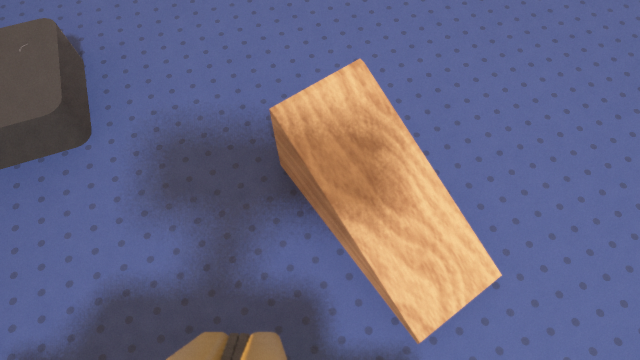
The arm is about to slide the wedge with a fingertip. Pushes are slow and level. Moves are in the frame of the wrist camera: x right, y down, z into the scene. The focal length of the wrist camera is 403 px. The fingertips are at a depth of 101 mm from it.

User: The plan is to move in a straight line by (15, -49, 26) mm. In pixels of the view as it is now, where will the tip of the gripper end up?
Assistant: (303, 153)

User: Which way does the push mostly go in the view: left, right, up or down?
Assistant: up

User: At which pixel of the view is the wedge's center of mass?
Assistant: (365, 179)

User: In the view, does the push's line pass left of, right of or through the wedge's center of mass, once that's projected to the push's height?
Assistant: Left of it

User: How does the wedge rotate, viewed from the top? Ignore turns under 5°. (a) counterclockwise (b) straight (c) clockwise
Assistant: c

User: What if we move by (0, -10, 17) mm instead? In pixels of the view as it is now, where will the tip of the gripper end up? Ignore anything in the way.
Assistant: (251, 286)
